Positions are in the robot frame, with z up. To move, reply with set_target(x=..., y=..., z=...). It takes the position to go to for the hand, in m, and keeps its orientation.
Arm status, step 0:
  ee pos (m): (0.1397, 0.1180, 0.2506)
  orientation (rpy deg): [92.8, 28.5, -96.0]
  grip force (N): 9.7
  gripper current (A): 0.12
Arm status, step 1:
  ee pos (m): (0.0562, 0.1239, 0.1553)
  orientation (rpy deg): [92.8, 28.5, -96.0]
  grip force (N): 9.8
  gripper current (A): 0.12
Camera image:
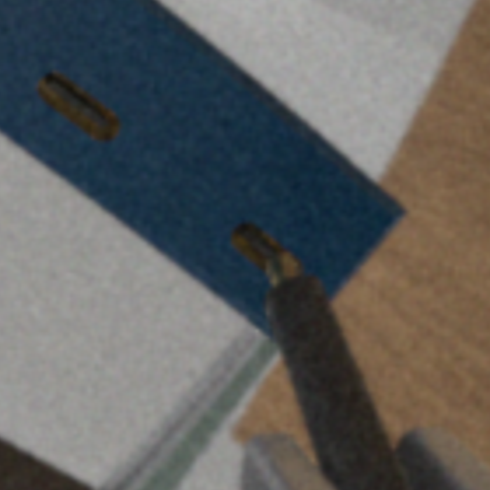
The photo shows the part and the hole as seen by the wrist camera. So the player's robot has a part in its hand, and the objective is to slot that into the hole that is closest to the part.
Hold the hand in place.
set_target(x=0.0562, y=0.1239, z=0.1553)

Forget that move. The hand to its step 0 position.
set_target(x=0.1397, y=0.1180, z=0.2506)

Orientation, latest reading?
[92.8, 28.5, -96.0]
